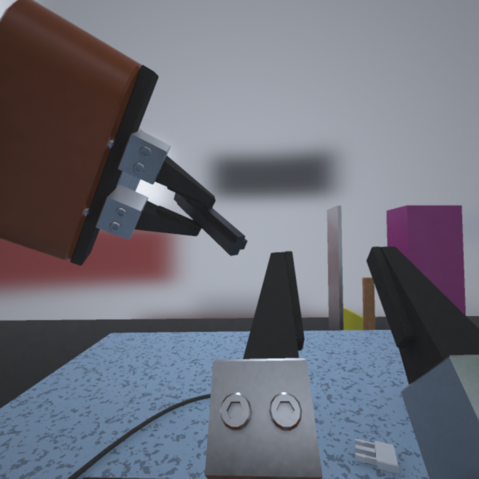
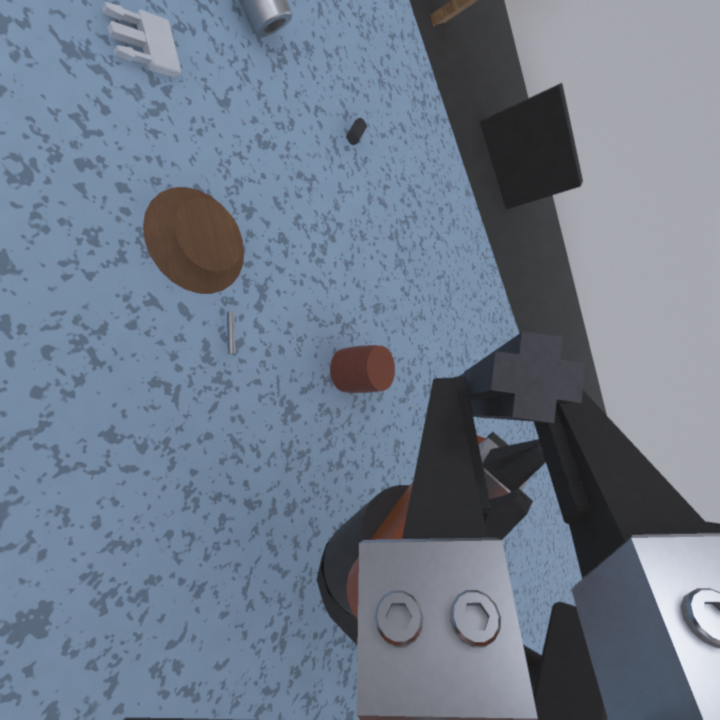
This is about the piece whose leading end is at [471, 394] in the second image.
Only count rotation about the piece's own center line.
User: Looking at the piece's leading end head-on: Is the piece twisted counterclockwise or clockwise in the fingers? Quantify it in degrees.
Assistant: counterclockwise, 11°

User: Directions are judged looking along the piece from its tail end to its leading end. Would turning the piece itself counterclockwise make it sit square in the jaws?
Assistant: yes

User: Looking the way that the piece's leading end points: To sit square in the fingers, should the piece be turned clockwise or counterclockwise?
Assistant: counterclockwise
